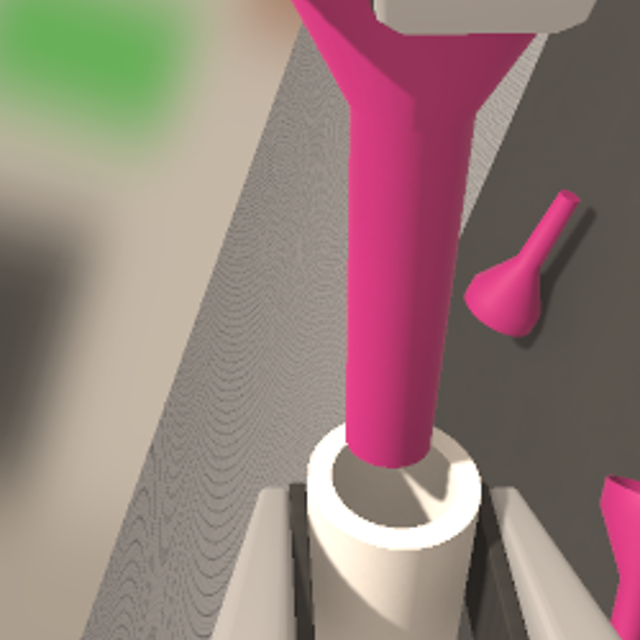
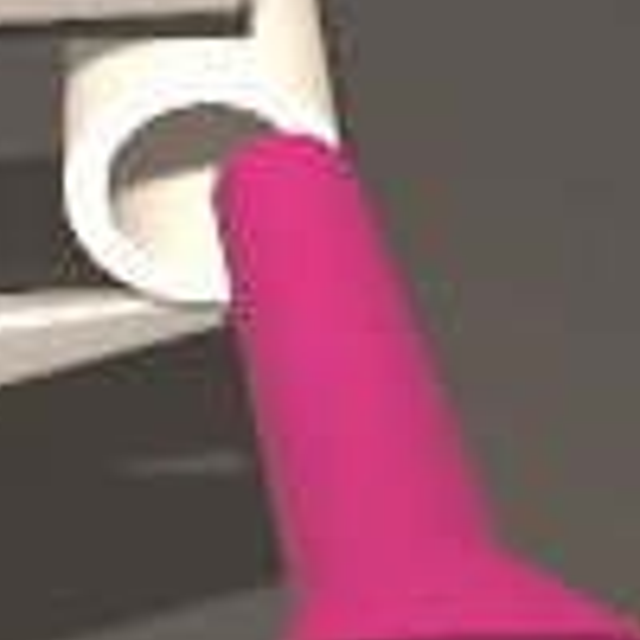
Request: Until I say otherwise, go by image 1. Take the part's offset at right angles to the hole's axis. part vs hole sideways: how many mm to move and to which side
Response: 1.2 mm, right

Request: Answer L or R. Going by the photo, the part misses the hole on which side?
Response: L

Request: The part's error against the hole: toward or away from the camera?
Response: Away

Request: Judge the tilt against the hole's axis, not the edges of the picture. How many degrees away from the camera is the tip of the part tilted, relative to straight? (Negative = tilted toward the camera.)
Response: -5°

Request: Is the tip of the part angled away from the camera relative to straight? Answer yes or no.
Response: no
